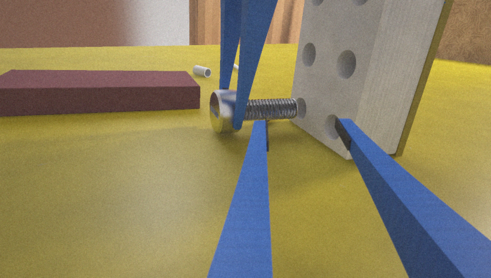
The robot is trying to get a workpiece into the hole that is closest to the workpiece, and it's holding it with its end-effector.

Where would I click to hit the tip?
(293, 108)

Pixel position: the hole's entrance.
(300, 108)

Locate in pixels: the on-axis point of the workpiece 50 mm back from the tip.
(245, 110)

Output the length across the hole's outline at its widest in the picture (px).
22 px

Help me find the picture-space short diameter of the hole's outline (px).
12 px

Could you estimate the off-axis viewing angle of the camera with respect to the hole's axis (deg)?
58°

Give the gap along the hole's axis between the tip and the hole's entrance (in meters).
0.0077 m

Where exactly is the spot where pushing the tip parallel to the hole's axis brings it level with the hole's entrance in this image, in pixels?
(300, 108)

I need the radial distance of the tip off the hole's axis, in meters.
0.0006 m
